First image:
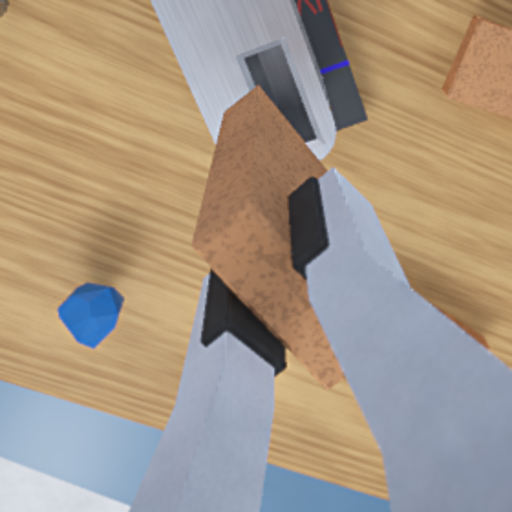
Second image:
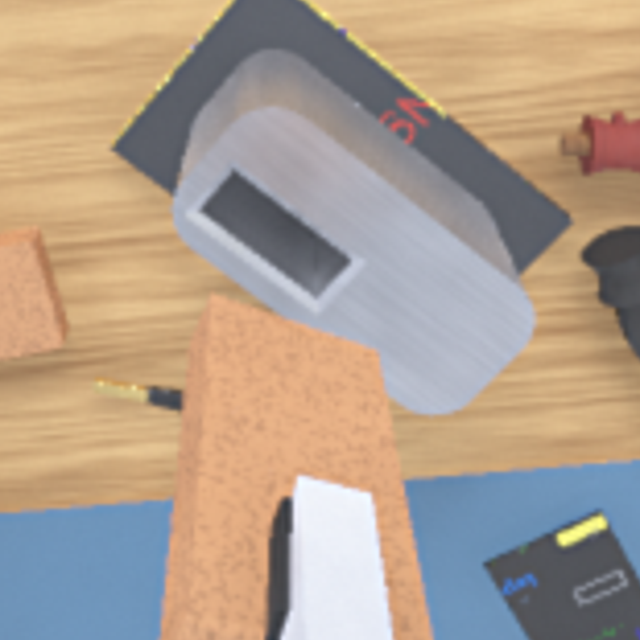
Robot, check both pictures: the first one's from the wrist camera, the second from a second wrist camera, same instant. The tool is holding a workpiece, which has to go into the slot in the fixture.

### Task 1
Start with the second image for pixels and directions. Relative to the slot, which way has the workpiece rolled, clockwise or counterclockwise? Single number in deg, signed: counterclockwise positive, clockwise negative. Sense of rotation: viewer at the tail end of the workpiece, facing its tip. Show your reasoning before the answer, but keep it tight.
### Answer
Across its tip, its midline runs from x=205, y=317 to x=360, y=369
Matched to the slot, that would run from x=218, y=297 to x=347, y=388
So it's rolled about 17° counterclockwise
Answer: 17
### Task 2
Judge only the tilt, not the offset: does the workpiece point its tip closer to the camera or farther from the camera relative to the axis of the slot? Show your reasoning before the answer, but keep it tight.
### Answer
If it were straight, the workpiece would be seen about 28° from end-on
It's seen about 31° from end-on
Its tail end leans 31 - 28 = 3° farther from the camera, so its tip points closer to the camera
Answer: Closer
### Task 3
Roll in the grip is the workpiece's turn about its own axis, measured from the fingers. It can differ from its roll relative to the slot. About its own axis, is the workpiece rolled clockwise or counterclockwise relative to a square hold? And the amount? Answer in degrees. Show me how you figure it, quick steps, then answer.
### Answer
Across its tip, its midline runs from x=205, y=317 to x=360, y=369
Square in the fingers, that would run from x=203, y=324 to x=363, y=363
So it's rolled about 6° clockwise
Answer: Clockwise, 6°
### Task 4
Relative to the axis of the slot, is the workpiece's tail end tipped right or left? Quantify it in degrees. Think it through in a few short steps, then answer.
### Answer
Tip at x=284, y=343
30 mm back along its center line: x=288, y=445
If it were straight, that would be at x=283, y=435
The difference has a component of 4.9 px right
At about 6.42 px/mm, that's 4.9 / 6.42 = 0.8 mm
Its tail end leans asin(0.8 / 30) = 2° that way, so its tip points left
Answer: Right, 2°
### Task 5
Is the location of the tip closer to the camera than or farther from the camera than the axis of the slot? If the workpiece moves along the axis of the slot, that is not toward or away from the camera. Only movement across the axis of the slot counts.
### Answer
Farther
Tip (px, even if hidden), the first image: x=281, y=145
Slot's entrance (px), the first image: x=281, y=101
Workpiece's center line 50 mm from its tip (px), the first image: x=286, y=228
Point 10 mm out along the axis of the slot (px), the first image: x=281, y=111
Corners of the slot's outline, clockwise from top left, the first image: x=243, y=59, x=281, y=45, x=317, y=141, x=281, y=153
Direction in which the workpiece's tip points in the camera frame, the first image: [-0.04, -0.36, 0.93]
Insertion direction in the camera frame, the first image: [-0.03, -0.41, 0.91]
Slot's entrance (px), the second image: x=276, y=239
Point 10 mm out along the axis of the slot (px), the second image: x=275, y=257
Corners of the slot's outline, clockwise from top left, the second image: x=233, y=172, x=353, y=264, x=316, y=303, x=197, y=214
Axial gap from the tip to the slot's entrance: 44.7 mm
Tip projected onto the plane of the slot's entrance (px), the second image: x=284, y=246
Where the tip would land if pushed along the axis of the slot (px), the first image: x=279, y=94
